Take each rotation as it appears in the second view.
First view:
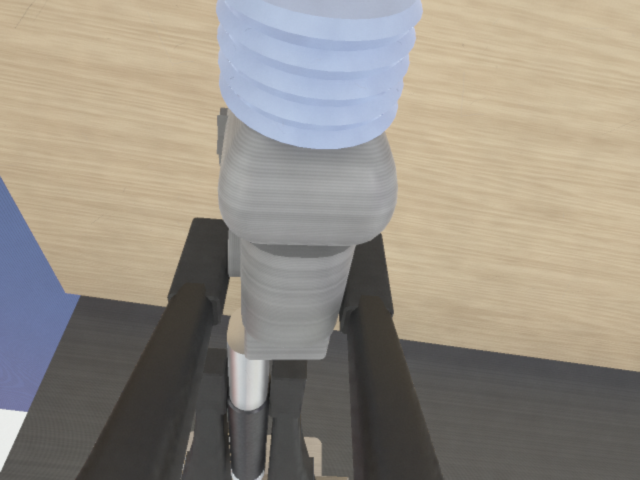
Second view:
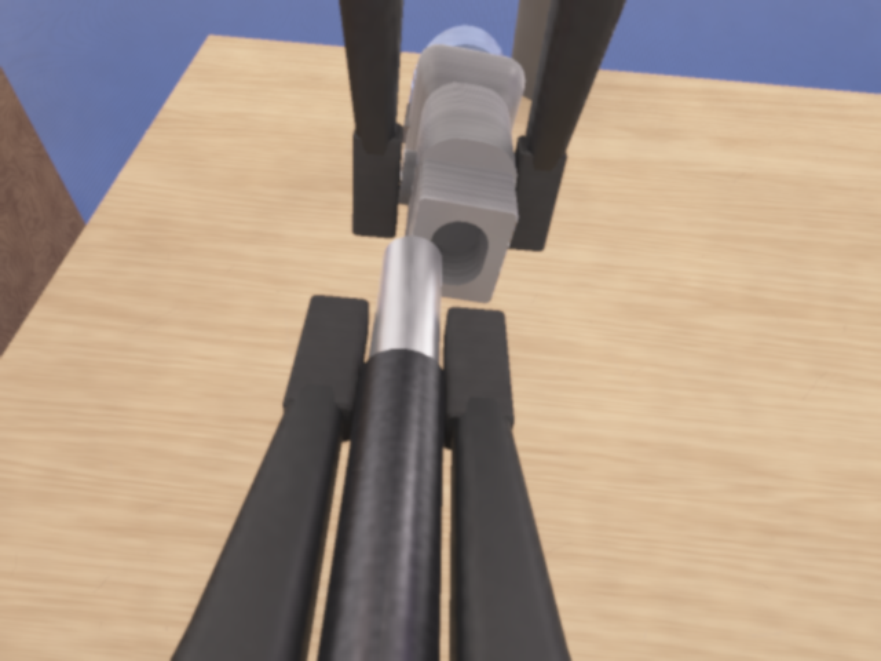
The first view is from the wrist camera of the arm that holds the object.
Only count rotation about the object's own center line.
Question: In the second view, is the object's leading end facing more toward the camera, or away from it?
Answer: Toward

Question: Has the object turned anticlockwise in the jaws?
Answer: No

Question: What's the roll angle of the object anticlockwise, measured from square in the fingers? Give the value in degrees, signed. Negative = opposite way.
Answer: -5
